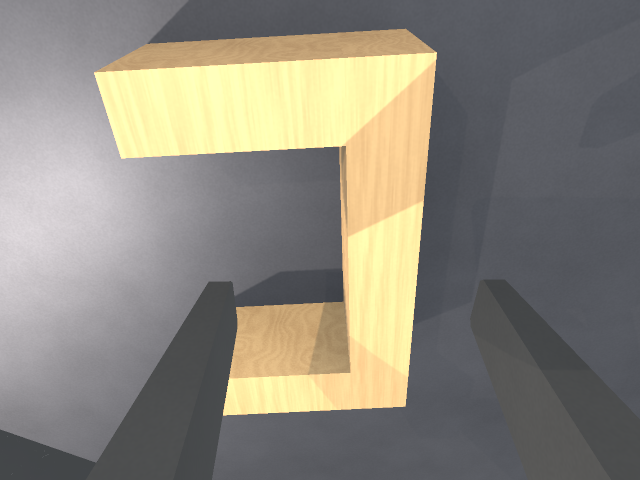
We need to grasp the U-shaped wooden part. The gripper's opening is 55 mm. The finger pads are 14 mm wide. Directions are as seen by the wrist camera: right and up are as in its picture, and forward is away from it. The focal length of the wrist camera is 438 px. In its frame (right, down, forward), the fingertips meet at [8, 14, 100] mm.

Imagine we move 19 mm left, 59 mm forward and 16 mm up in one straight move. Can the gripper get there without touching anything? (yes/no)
no
